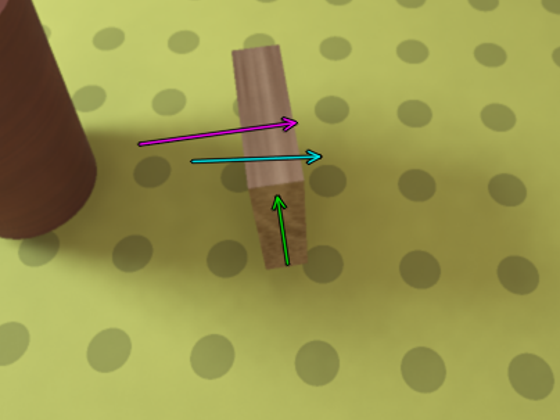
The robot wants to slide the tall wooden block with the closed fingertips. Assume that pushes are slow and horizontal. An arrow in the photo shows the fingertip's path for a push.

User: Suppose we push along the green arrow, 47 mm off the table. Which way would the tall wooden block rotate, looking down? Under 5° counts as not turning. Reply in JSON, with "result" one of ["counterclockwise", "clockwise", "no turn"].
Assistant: {"result": "no turn"}
